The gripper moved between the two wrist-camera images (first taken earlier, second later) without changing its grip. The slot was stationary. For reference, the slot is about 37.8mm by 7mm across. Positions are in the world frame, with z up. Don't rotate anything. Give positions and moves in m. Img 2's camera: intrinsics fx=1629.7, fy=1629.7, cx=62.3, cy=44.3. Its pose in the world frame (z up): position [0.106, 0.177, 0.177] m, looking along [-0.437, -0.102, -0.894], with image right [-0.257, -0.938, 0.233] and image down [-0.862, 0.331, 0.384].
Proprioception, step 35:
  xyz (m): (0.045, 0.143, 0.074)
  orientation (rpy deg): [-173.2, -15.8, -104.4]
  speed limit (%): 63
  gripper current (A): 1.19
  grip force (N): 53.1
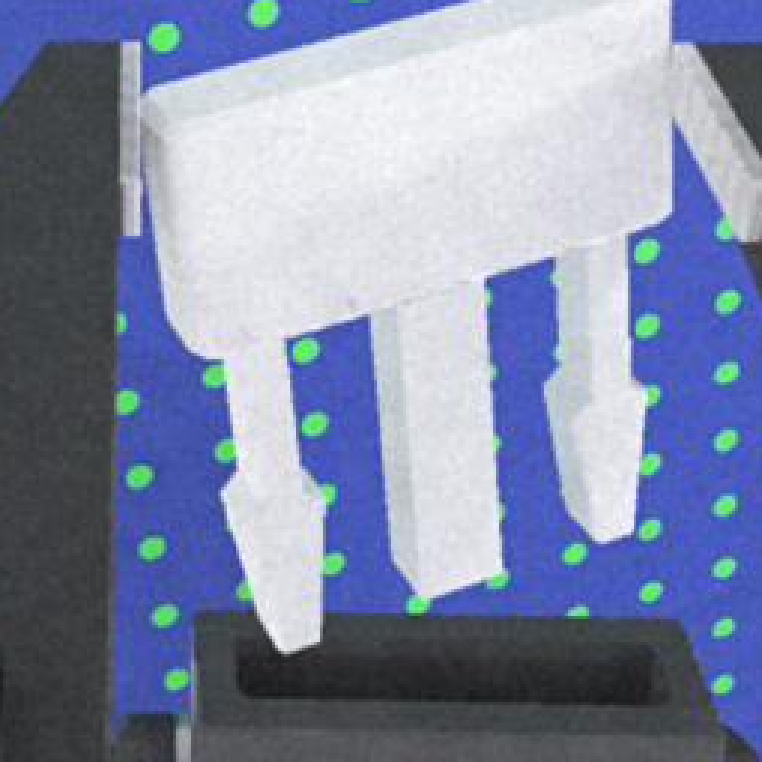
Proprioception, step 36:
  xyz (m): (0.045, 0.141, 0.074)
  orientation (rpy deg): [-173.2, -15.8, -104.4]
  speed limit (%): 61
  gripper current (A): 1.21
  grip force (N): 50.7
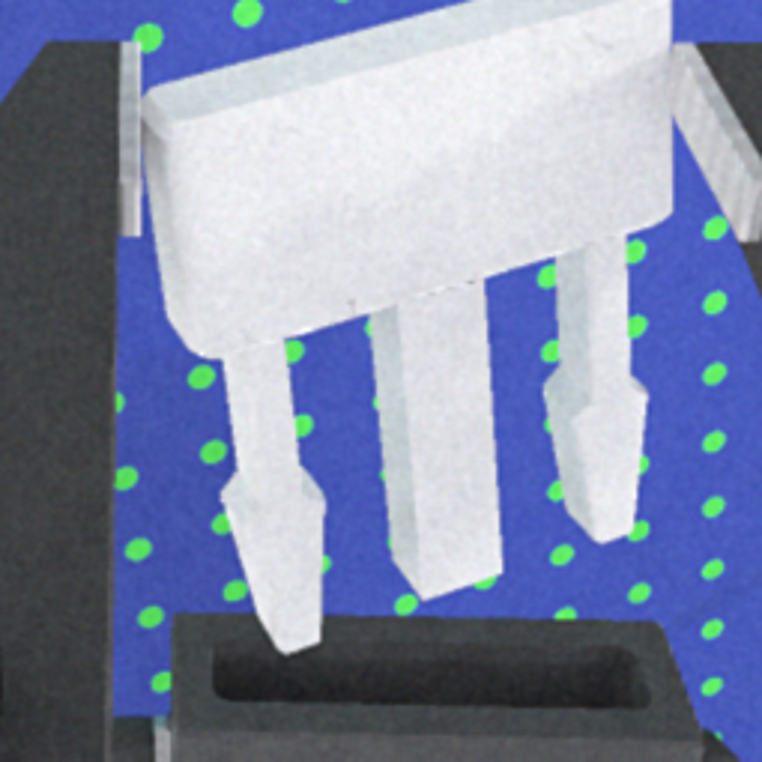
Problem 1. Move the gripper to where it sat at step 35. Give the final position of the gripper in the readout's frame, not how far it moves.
(0.045, 0.143, 0.074)

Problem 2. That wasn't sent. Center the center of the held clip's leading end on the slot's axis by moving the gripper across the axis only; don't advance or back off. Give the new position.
(0.045, 0.141, 0.073)
